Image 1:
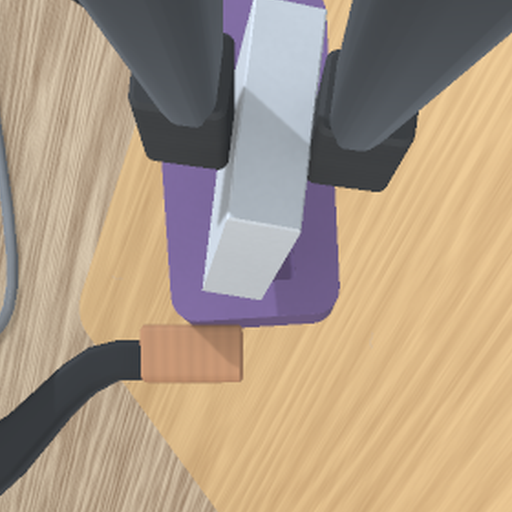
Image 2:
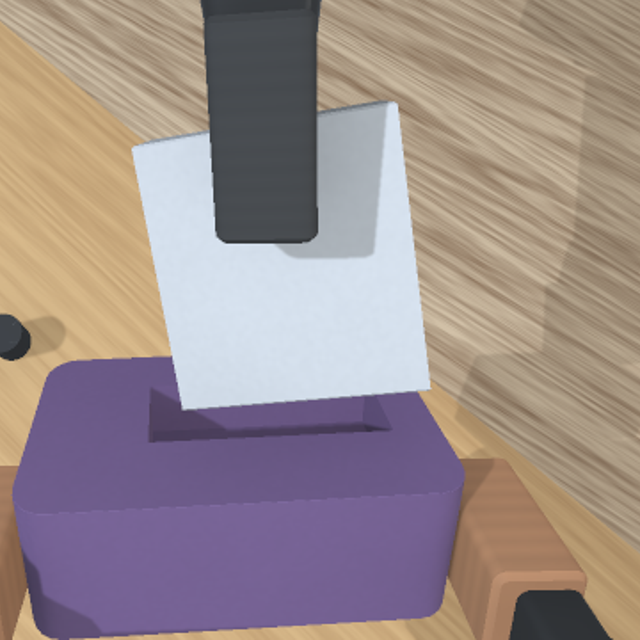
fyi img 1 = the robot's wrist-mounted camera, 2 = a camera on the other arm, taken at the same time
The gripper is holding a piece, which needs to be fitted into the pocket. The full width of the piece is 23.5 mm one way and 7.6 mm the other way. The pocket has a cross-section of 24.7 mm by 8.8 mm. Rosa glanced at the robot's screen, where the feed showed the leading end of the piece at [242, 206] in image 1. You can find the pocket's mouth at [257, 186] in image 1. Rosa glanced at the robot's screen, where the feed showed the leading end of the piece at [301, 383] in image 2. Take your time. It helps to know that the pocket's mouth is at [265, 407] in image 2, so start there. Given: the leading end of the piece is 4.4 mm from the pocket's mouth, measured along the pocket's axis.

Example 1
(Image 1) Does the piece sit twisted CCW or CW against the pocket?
It sits twisted 11° CW.

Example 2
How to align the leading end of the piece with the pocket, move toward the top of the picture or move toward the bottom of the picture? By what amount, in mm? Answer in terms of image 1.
up, 3.5 mm

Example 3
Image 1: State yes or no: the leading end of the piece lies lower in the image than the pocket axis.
yes

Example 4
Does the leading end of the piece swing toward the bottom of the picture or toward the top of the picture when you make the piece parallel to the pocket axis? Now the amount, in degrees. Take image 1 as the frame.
up, 9 degrees

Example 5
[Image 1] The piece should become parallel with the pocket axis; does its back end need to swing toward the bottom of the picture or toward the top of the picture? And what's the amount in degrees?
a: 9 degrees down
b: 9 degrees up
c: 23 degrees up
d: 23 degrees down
a

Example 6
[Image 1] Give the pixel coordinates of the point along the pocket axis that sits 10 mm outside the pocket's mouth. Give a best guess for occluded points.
[254, 167]

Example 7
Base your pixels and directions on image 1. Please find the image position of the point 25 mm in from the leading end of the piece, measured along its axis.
[275, 119]

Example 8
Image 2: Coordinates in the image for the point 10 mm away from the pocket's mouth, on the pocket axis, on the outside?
[266, 326]

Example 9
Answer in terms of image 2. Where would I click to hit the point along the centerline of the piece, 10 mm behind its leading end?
[287, 289]

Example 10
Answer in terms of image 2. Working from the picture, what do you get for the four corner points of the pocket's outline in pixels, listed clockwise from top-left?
[150, 386], [366, 376], [393, 430], [148, 442]

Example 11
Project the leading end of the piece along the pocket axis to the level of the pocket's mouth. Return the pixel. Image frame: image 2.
[300, 418]

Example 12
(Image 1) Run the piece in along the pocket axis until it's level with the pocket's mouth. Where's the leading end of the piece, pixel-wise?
[244, 213]

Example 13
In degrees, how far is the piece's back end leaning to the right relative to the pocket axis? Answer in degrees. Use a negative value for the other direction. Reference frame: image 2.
-10

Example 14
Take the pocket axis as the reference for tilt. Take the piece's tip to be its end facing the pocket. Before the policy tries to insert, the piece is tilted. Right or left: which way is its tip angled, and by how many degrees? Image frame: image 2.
Right, 10 degrees
